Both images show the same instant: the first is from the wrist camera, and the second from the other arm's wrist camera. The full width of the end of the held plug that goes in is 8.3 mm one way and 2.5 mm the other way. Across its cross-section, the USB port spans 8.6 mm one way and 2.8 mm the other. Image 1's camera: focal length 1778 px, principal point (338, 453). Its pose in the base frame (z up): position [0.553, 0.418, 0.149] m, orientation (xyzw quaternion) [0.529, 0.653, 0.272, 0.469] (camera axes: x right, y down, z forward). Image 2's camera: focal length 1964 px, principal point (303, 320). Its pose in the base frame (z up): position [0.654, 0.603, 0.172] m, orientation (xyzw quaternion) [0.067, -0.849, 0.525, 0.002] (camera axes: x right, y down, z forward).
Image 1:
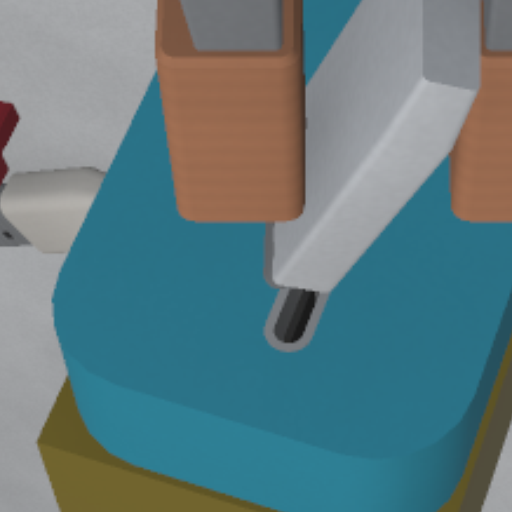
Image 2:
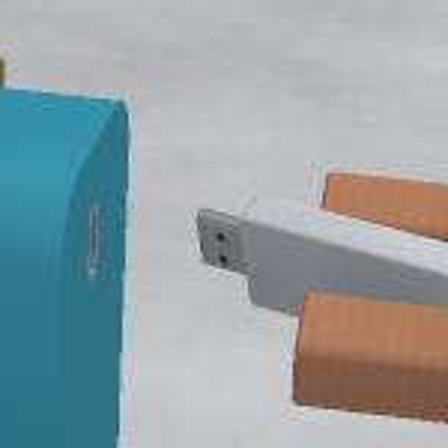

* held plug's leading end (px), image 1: (277, 245)
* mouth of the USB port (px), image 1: (299, 304)
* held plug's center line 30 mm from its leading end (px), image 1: (404, 74)
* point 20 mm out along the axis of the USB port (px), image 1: (294, 181)
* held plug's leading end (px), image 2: (203, 235)
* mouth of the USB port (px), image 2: (92, 244)
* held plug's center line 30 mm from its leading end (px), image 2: (427, 297)
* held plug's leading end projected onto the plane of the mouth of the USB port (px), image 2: (94, 223)
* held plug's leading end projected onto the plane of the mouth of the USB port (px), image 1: (282, 324)

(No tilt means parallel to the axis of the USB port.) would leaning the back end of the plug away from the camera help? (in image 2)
yes

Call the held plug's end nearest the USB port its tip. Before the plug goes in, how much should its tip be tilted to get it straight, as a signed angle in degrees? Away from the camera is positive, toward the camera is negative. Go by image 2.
-19°

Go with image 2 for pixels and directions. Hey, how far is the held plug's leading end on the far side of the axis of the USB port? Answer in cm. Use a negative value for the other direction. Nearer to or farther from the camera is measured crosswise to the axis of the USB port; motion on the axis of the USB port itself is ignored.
-0.03

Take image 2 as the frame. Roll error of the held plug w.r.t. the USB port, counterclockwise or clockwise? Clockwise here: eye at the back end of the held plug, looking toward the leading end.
counterclockwise

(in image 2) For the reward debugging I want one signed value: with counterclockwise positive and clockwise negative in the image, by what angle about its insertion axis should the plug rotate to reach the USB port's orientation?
-19°

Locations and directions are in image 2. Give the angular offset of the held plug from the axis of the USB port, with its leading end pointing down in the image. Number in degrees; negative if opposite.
-8

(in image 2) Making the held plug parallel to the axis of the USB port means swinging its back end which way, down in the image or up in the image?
up
